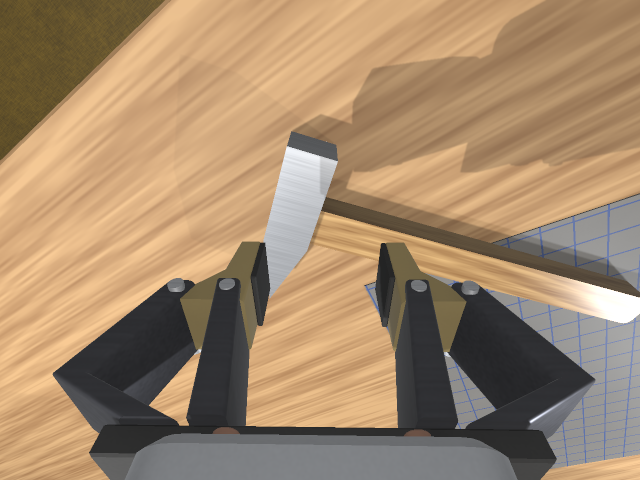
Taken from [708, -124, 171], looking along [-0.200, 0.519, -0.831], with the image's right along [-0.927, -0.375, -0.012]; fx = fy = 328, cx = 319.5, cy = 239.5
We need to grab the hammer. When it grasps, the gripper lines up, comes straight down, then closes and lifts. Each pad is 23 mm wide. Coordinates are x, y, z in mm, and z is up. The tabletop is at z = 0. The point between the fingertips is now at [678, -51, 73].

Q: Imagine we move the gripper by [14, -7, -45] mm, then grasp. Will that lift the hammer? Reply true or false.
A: false

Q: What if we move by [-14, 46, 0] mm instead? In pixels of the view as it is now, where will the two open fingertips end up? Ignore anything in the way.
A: [267, 346] and [357, 347]

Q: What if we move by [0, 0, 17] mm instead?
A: [261, 296] and [384, 297]

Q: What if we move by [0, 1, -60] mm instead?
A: [283, 198] and [361, 199]

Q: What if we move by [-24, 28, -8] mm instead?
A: [303, 314] and [394, 315]
